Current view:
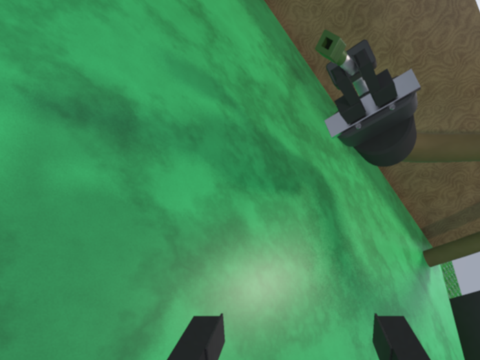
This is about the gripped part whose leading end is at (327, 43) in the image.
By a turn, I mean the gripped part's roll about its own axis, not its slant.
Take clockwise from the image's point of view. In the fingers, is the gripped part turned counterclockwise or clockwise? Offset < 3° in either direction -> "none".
counterclockwise

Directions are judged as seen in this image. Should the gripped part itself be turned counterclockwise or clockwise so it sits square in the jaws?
clockwise
